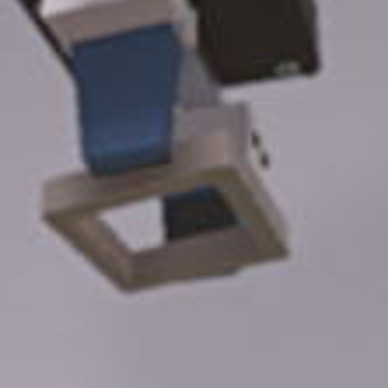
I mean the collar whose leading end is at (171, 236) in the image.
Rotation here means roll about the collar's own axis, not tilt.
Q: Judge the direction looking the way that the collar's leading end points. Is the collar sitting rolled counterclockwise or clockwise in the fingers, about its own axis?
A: clockwise
